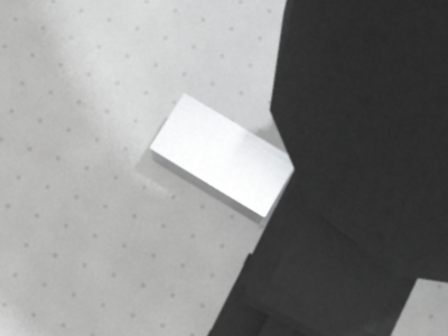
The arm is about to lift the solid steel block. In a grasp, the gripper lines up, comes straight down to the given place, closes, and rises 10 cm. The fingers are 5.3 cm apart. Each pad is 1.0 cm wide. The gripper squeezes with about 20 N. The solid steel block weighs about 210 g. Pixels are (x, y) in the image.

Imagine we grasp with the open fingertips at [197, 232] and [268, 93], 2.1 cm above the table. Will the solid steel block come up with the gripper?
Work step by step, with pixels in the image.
Way in: clear.
The fingers overlap it by 0.7 cm from their tips.
Width at the pads: 2.1 cm
Once gripped, the pads press on it head-on.
Weight: about 210 g
Center of mass: [222, 161], 0.4 cm horizontally from the middle of where it's gripped
The pads can hold that.
Answer: Yes
